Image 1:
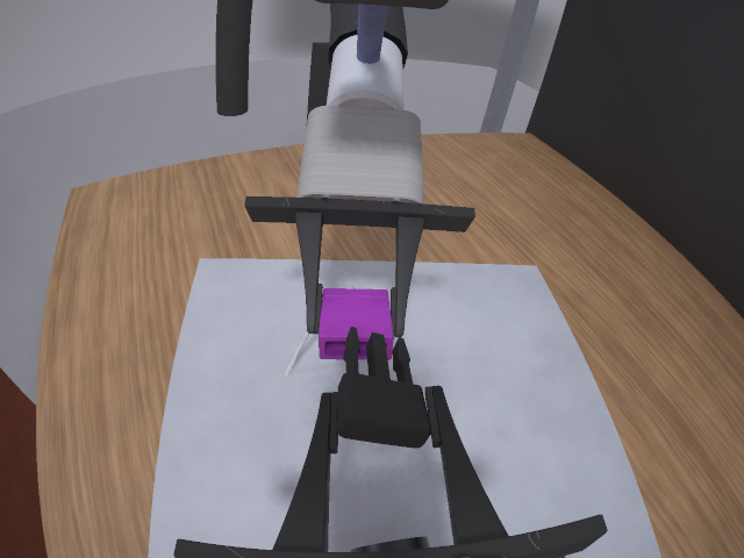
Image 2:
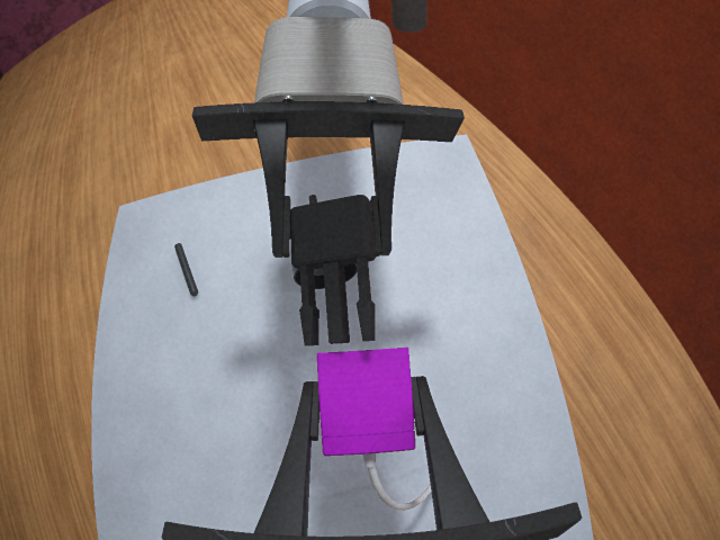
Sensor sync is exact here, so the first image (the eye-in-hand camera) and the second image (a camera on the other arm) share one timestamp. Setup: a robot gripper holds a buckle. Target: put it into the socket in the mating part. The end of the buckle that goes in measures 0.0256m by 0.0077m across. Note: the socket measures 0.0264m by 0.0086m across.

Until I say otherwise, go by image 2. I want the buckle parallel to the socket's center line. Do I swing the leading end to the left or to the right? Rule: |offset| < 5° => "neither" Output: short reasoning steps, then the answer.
Leading end at (339, 343)
30 mm back along its center line: (333, 257)
If it were straight, that would be at (335, 259)
The difference has a component of 1.6 px to the left
At about 2.82 px/mm, that's 1.6 / 2.82 = 0.6 mm
Its rear end leans asin(0.6 / 30) = 1° that way, so its leading end points to the right
Final answer: neither
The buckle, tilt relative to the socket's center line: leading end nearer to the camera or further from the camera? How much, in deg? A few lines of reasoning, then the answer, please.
Leading end at (339, 343)
30 mm back along its center line: (333, 257)
If it were straight, that would be at (335, 259)
The difference has a component of 1.9 px nearer to the camera
At about 0.87 px/mm, that's 1.9 / 0.87 = 2.2 mm
Its rear end leans asin(2.2 / 30) = 4° that way, so its leading end points further from the camera
Final answer: 4° further
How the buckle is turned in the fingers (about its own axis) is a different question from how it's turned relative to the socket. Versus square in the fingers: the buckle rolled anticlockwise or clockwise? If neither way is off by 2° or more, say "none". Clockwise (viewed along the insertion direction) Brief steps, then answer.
Across its leading end, its midline runs from (308, 345) to (372, 340)
Square in the fingers, that would run from (305, 345) to (373, 340)
So it's rolled about 22° clockwise
Final answer: Clockwise
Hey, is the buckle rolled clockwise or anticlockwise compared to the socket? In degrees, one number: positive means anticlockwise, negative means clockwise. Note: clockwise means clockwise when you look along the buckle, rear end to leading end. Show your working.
Across its leading end, its midline runs from (308, 345) to (372, 340)
Matched to the socket, that would run from (306, 345) to (373, 340)
So it's rolled about 16° clockwise
Final answer: -16
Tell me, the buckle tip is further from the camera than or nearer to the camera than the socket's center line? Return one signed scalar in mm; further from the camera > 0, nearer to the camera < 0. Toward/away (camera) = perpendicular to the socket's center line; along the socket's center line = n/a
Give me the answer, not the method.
-7.8
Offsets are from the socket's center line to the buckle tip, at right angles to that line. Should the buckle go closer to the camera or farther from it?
Farther
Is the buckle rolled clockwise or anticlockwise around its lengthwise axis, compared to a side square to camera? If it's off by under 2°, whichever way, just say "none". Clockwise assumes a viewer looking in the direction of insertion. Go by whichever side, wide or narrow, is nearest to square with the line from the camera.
Clockwise
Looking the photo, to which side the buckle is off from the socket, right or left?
Left
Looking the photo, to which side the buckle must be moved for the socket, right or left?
Right
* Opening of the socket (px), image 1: (355, 349)
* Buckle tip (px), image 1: (374, 339)
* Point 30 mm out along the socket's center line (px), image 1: (356, 403)
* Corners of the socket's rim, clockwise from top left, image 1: (324, 341), (387, 342), (385, 356), (325, 355)
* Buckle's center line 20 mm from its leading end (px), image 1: (378, 372)
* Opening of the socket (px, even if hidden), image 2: (362, 351)
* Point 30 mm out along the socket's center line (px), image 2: (357, 271)
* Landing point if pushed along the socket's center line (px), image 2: (340, 351)
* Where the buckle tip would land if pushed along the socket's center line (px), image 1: (374, 335)
